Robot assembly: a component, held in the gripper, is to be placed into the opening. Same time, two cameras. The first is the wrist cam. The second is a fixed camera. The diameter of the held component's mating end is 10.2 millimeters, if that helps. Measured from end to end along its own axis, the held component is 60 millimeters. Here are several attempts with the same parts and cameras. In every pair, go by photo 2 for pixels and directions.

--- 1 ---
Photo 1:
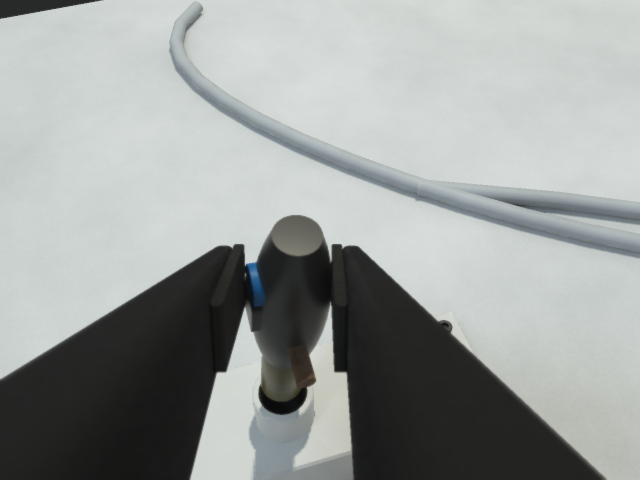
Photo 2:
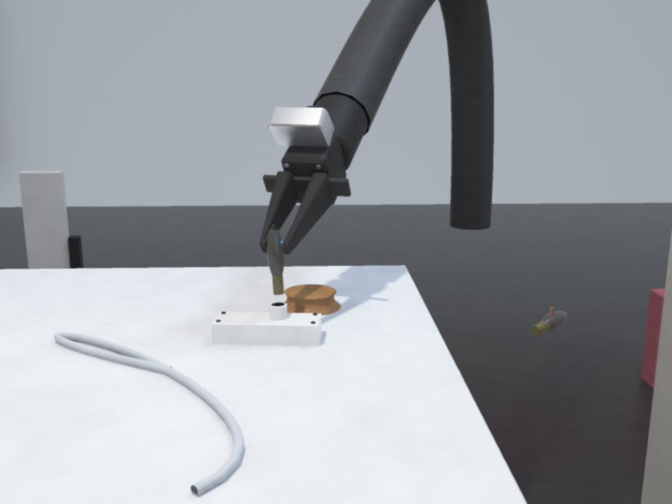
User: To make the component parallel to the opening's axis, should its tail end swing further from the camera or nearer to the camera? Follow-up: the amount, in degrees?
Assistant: 6° nearer

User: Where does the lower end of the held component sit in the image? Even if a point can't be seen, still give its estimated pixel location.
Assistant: (278, 294)

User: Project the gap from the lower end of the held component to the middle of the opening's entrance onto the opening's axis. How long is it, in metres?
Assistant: 0.0094 m

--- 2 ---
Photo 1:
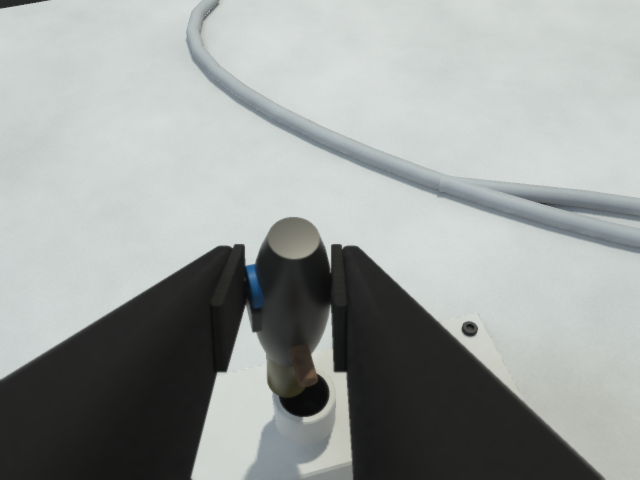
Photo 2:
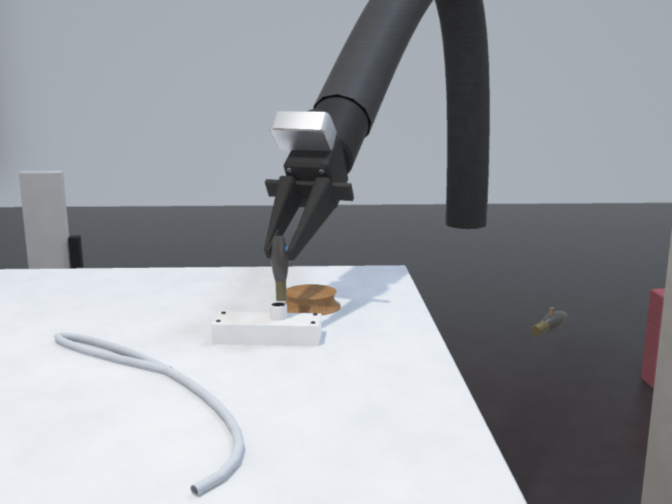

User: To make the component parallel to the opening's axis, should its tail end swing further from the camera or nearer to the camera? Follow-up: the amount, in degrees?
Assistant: 6° nearer

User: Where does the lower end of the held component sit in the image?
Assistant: (281, 300)

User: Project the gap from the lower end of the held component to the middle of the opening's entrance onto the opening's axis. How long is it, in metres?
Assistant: 0.0048 m
